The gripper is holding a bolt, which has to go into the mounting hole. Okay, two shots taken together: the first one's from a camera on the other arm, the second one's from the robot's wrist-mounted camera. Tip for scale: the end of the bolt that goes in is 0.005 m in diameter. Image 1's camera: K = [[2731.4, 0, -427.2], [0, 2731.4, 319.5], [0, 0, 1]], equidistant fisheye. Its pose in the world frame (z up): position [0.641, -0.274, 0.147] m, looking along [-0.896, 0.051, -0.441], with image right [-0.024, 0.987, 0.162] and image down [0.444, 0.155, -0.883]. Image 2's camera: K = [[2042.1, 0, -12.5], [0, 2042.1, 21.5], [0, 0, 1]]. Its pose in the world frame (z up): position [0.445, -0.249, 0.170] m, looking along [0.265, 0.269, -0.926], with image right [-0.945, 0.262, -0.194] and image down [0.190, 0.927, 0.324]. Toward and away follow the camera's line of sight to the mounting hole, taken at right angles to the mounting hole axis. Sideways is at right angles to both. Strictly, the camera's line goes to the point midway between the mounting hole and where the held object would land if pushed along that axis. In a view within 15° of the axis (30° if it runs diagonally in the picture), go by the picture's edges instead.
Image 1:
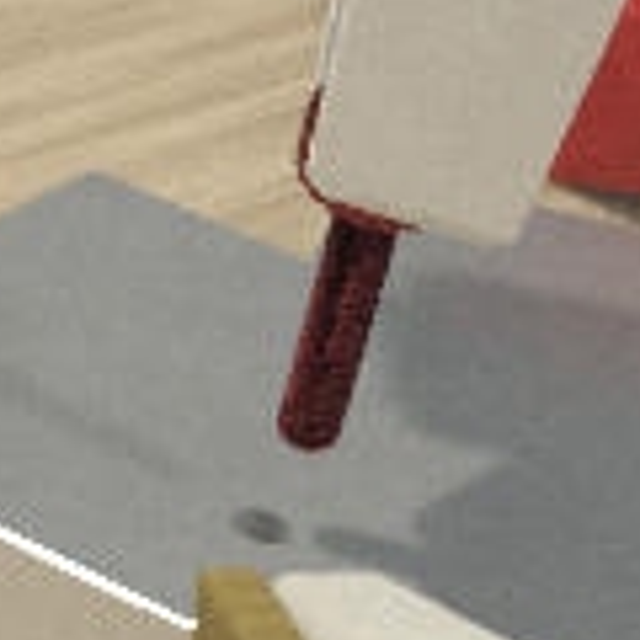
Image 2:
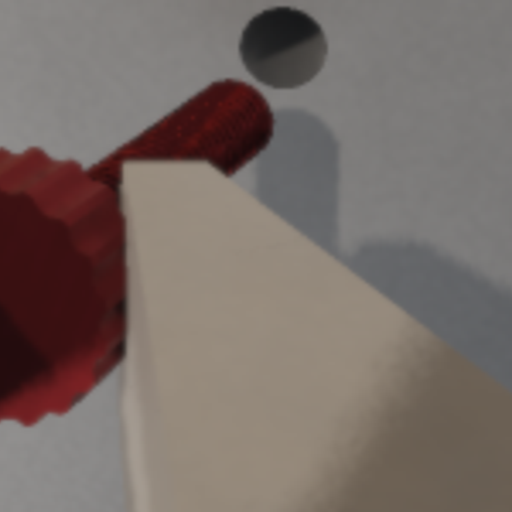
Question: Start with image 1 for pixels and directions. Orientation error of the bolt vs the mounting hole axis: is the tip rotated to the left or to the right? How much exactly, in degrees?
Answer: Right, 1°

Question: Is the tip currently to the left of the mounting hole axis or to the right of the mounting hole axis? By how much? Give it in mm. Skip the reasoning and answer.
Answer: Right, 1.1 mm

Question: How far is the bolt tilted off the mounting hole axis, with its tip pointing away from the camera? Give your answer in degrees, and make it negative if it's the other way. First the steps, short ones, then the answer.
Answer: If it were straight, the bolt would be seen about 65° from end-on
It's seen about 48° from end-on
Its tail end leans 65 - 48 = 17° nearer to the camera, so its tip points further from the camera
=> 17

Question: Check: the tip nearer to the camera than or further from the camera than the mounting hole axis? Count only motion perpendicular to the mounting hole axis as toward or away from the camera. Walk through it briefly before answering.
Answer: Image 1: tip at (307, 431), mounting hole at (261, 526)
Image 2: tip at (235, 118), mounting hole at (283, 48)
Let g be the gap along the axis, d the offset away from image 1's camera, and s the offset to the right in image 1
s ≈ 1.1 mm
In image 1 it looks 7.9 mm out along the axis: 0.89 g + 0.45 d = 7.9
In image 2 it looks -2.0 mm across the axis (right is positive): 1.0 d + 0.03 s = -2.0
Solving: g = 9.9 mm, d = -2.0 mm
=> Nearer
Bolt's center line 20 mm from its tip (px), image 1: (363, 229)
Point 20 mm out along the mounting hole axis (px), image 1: (334, 297)
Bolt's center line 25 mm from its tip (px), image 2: (35, 268)
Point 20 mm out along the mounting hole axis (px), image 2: (260, 176)
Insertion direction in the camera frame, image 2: [0.19, -0.32, 0.93]
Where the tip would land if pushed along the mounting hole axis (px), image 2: (248, 60)
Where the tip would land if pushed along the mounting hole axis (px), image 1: (271, 541)
